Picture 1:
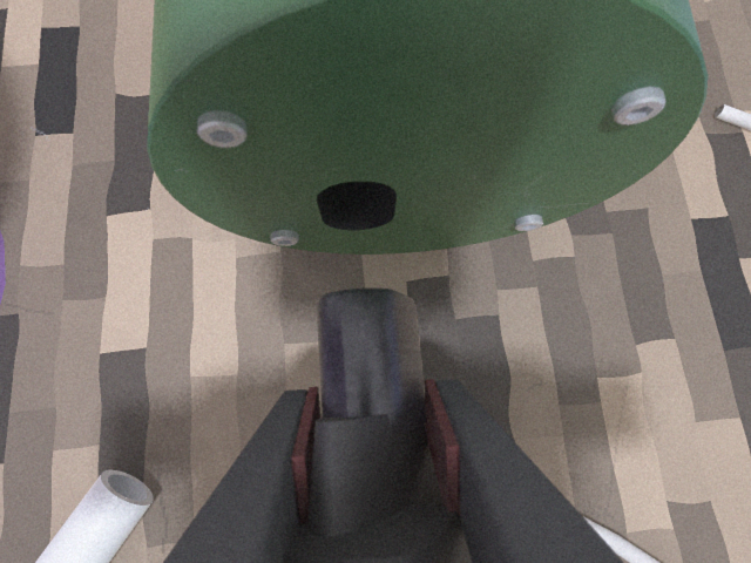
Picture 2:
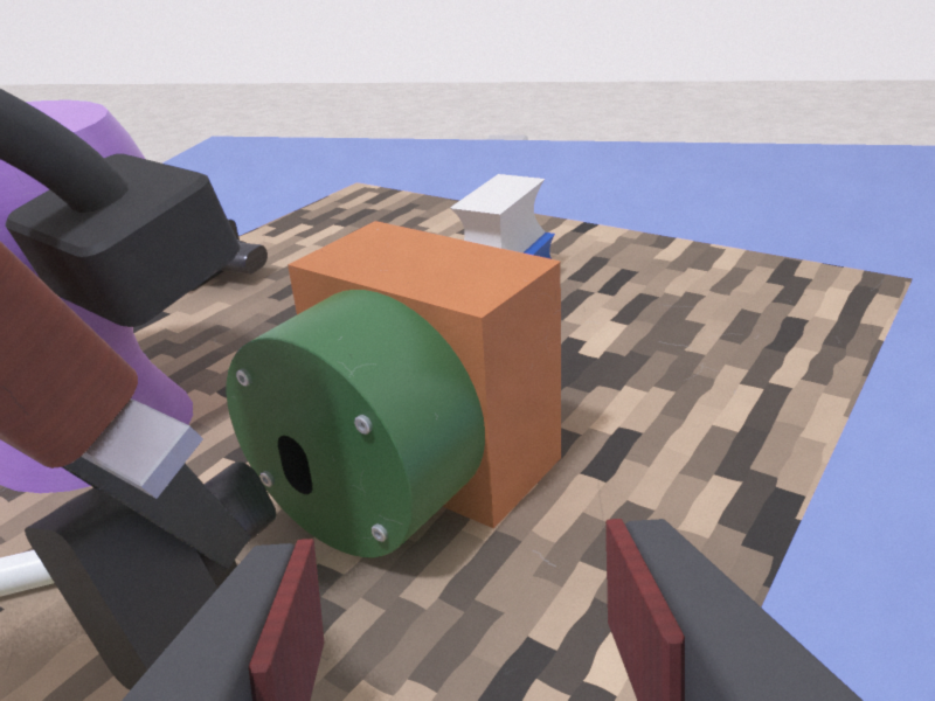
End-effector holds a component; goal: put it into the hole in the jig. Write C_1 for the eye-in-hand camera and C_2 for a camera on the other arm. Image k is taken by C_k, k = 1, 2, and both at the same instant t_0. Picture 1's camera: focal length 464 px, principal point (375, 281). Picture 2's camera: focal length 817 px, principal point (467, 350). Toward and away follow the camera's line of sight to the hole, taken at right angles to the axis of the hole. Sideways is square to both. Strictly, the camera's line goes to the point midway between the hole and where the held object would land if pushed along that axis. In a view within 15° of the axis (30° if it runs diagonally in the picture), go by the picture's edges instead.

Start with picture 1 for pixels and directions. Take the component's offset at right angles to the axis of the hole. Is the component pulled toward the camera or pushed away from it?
pulled
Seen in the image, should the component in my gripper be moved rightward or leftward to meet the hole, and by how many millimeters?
Leftward, 0.9 mm
